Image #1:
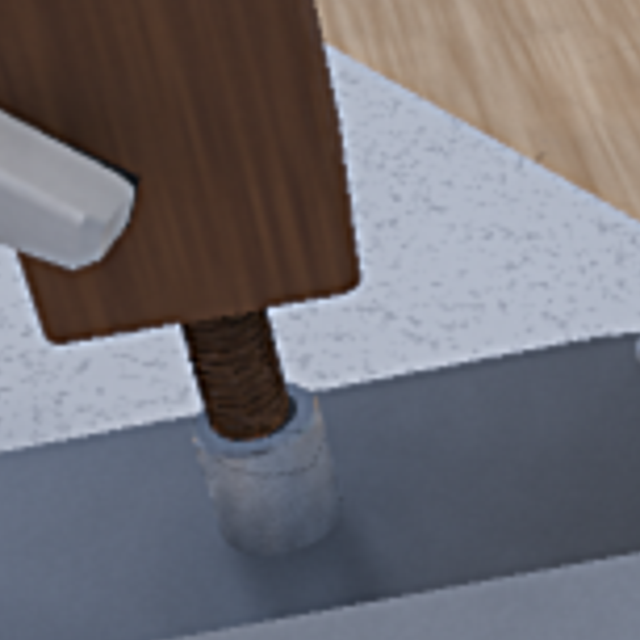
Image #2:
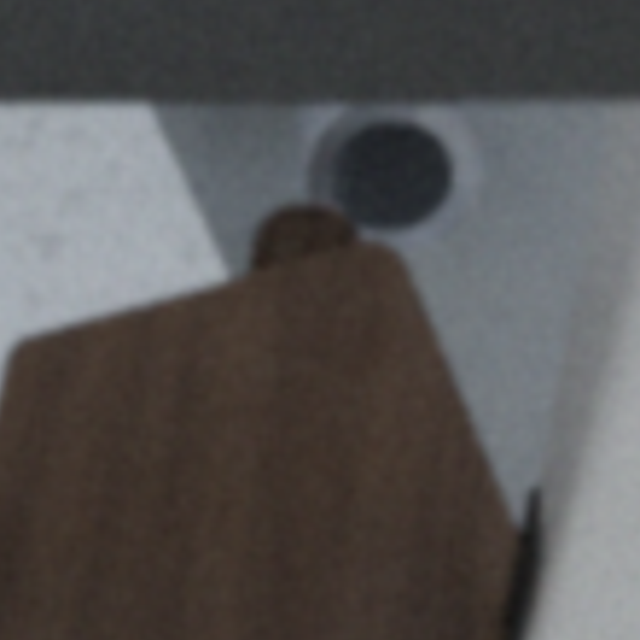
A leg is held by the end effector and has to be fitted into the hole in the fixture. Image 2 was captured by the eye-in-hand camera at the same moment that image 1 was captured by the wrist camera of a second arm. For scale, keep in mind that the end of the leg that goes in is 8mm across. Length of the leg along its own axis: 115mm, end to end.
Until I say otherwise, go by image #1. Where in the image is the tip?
(249, 413)

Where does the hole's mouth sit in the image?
(254, 415)

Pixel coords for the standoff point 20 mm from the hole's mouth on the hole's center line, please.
(206, 235)

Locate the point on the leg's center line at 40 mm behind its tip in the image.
(149, 36)

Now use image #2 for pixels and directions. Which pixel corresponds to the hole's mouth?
(391, 176)

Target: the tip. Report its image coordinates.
(308, 248)

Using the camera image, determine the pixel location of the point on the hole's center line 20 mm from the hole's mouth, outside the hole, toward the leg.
(405, 337)

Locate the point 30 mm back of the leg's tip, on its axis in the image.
(255, 540)

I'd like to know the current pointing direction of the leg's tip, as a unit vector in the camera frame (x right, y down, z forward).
[0.12, -0.74, 0.67]

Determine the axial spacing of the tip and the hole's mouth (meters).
0.005 m

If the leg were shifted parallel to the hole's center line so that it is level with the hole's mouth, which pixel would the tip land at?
(307, 213)

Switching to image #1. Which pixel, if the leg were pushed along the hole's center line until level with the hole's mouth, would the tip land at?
(259, 452)

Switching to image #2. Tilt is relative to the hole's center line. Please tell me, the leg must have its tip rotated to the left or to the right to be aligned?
To the left.

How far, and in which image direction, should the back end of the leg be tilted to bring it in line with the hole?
8° to the right

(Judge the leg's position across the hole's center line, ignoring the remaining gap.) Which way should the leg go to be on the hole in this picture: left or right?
right

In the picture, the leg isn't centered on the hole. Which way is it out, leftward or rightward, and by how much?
Leftward, 6 mm

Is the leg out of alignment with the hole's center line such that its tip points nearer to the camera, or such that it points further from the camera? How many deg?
Nearer, 4°

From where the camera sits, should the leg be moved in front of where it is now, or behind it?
in front
